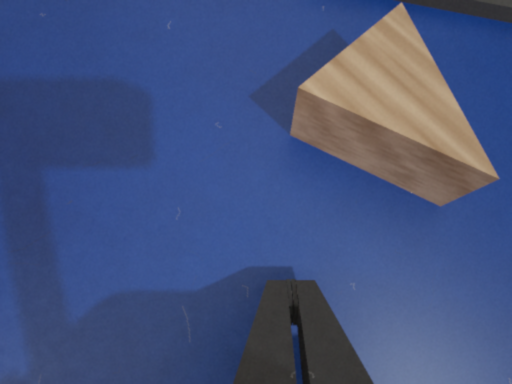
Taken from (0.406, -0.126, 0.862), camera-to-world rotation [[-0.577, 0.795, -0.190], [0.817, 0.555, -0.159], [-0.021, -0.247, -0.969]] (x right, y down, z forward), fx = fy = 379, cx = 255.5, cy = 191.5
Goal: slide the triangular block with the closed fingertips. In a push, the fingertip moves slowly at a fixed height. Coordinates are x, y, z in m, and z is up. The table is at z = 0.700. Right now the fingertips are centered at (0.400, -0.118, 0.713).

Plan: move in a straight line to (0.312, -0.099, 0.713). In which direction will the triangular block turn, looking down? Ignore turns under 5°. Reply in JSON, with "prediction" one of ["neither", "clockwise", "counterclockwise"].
{"prediction": "counterclockwise"}

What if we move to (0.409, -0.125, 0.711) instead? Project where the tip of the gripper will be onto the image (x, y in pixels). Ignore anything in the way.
(259, 297)
